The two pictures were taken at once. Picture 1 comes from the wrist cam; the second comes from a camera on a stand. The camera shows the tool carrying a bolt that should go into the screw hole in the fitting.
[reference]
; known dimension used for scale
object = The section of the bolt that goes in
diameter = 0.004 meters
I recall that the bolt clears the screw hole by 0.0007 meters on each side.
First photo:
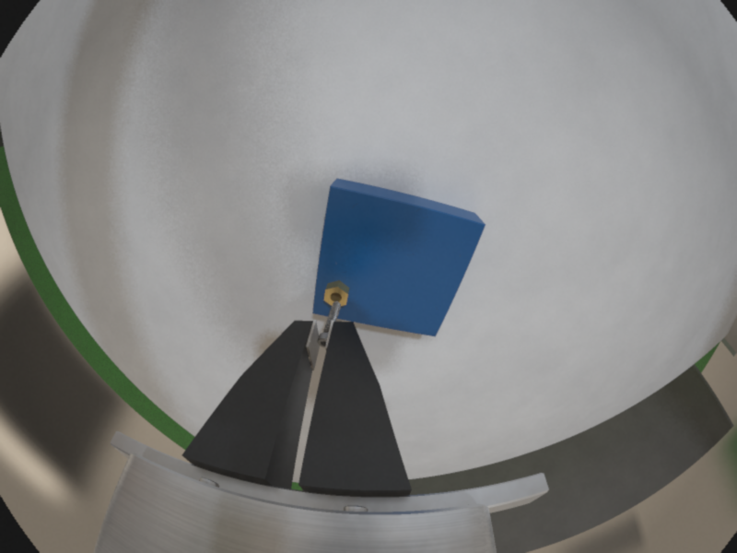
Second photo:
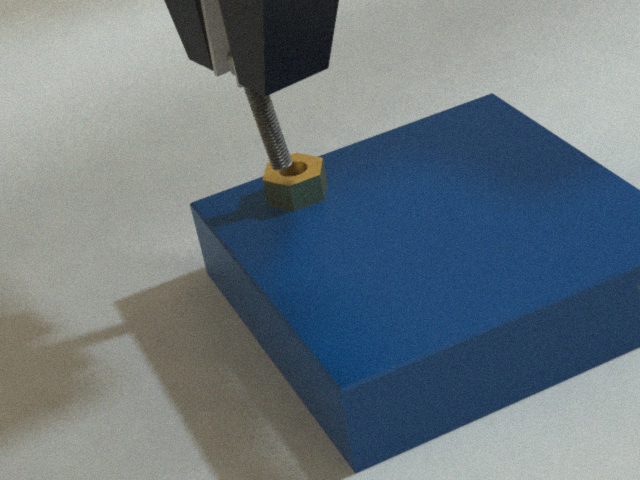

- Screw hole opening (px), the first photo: x=335, y=297
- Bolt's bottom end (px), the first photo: x=336, y=304
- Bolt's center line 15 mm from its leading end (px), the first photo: x=329, y=328
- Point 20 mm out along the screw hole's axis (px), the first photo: x=328, y=326
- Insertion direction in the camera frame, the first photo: [0.02, -0.52, 0.85]
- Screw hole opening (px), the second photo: x=292, y=168
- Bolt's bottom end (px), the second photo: x=282, y=165
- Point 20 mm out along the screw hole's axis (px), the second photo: x=273, y=69
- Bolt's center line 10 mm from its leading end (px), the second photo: x=265, y=117
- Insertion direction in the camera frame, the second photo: [0.16, 0.83, 0.53]
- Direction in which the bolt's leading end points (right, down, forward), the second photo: [0.28, 0.81, 0.51]
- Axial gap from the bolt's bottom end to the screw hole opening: 2 mm
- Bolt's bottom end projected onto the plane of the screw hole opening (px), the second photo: x=284, y=175
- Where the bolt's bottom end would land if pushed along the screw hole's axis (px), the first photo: x=337, y=301
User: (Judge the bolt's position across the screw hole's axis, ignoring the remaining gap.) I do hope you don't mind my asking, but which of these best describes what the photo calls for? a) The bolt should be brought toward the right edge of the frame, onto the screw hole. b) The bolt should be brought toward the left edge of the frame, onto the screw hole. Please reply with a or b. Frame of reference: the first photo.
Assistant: b
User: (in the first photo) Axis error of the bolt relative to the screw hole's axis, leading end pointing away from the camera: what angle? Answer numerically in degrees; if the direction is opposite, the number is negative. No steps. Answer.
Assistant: -6
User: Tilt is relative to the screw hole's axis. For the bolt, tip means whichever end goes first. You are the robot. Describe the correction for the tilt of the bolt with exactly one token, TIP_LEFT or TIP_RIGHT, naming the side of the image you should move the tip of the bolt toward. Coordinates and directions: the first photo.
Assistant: TIP_LEFT
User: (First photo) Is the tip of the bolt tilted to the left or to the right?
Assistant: The tip is tilted to the right.
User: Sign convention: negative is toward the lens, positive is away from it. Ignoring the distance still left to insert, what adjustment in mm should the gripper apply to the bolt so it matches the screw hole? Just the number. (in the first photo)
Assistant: -2
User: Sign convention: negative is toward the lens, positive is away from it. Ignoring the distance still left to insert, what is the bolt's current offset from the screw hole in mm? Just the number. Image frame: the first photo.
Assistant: 2
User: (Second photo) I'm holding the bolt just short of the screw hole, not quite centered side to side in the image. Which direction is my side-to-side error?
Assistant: Leftward.
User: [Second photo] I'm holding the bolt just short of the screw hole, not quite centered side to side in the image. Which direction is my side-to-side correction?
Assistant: Rightward.
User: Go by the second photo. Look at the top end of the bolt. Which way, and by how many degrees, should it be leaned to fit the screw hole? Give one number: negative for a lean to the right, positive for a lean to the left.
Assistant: -7°
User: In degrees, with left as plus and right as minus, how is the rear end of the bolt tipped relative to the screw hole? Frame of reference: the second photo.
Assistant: +7°
